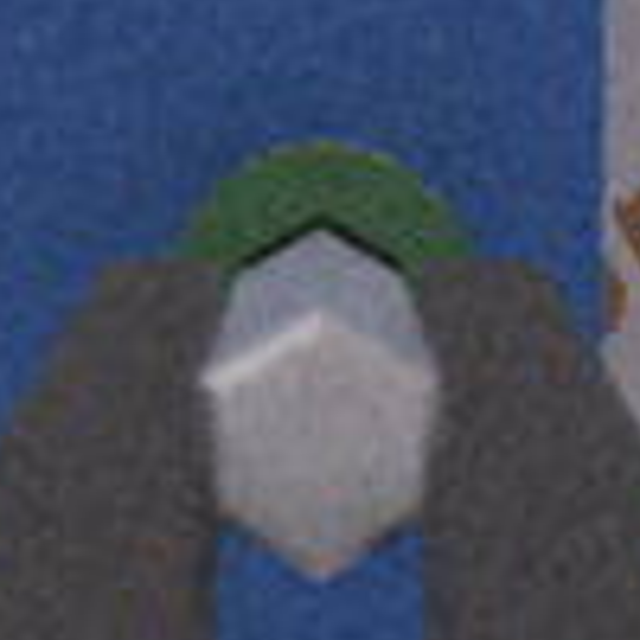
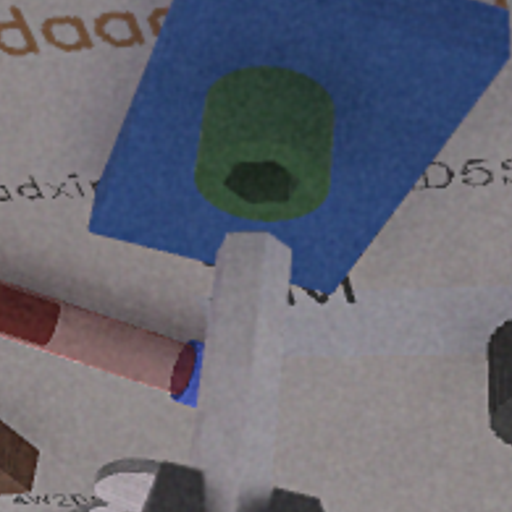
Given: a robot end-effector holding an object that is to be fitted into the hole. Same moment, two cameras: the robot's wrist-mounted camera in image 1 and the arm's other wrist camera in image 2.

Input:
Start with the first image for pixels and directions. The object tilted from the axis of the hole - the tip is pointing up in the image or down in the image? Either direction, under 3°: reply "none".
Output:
none
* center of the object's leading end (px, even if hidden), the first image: (320, 321)
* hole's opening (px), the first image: (320, 307)
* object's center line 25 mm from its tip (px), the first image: (320, 367)
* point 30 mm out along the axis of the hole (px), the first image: (317, 357)
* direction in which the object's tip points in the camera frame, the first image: [0.00, -0.10, 0.99]
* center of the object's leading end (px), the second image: (254, 247)
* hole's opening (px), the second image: (261, 182)
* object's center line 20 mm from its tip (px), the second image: (238, 390)
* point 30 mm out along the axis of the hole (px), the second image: (239, 388)
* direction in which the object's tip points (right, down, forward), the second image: [0.13, -0.77, 0.62]
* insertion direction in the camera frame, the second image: [0.12, -0.77, 0.62]
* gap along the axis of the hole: 10.2 mm
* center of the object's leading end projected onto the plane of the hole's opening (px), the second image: (261, 182)
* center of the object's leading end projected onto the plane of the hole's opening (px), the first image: (321, 306)
